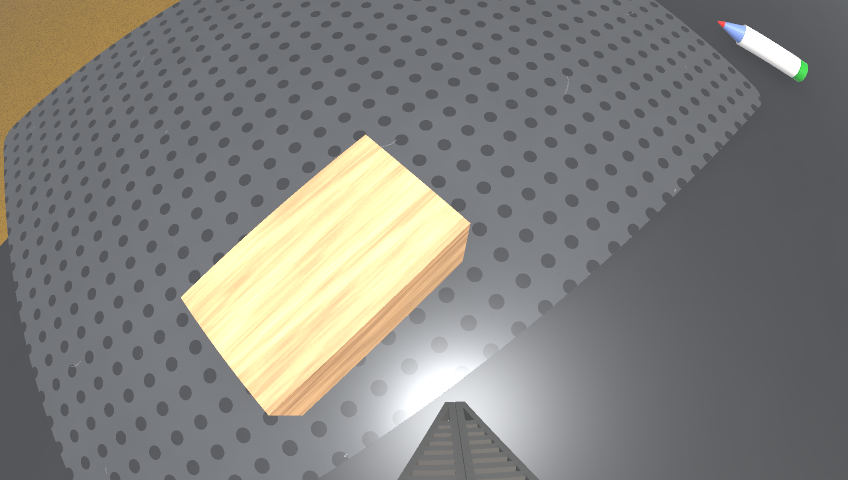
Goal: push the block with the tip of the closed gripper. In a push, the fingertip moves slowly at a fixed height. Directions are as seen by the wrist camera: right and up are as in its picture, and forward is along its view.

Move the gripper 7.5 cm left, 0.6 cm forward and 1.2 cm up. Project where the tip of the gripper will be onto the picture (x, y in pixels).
[274, 368]

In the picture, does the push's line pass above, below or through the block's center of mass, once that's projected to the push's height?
Below it

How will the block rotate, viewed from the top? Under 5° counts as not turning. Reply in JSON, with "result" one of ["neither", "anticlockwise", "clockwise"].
{"result": "clockwise"}
